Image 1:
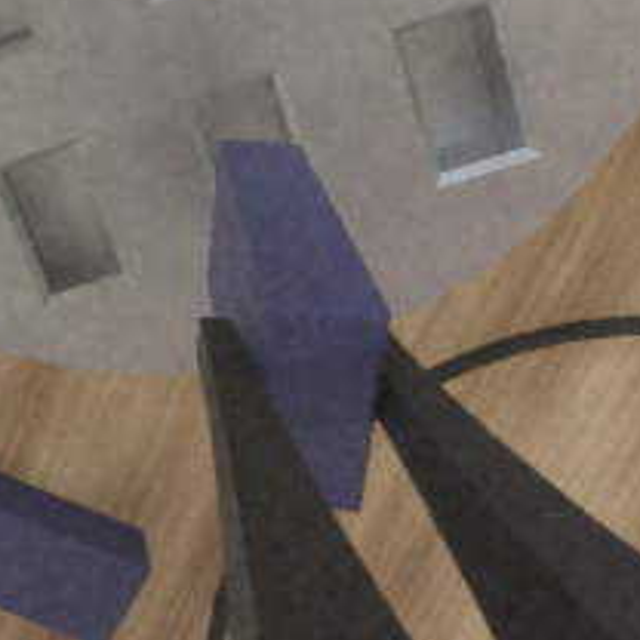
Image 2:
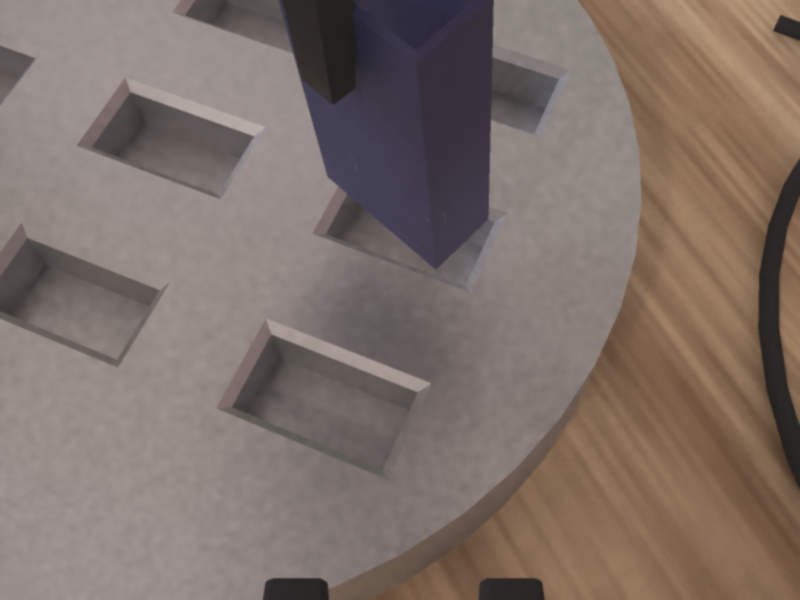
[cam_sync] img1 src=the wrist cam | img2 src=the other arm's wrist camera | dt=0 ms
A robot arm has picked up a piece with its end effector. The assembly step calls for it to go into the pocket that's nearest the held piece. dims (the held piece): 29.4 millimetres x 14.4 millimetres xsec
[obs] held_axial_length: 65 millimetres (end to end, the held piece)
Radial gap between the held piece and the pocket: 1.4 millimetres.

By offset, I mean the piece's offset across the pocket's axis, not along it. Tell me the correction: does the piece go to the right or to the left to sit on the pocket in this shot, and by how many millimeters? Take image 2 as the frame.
To the right, 0.8 millimeters
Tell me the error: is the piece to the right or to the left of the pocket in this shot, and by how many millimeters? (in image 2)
To the left, 0.8 millimeters
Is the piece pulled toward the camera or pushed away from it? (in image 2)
pulled
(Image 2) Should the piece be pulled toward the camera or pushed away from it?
pushed
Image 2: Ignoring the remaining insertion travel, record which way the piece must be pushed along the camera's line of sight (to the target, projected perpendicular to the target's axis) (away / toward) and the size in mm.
Away, 6.3 mm
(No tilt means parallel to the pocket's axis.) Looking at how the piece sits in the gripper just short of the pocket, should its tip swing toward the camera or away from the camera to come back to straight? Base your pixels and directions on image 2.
Its tip should swing 5° toward the camera.
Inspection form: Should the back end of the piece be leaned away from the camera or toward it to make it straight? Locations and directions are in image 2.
The back end should be leaned 5° away from the camera.
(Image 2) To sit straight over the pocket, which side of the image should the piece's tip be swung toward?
Left
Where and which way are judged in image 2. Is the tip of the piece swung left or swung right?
It's swung right.
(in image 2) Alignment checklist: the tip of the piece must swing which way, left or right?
left
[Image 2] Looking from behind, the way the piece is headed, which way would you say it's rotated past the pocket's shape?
Clockwise.
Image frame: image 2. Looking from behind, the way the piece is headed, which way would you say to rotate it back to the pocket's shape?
Counterclockwise.
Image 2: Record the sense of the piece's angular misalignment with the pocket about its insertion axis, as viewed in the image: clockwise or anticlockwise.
clockwise
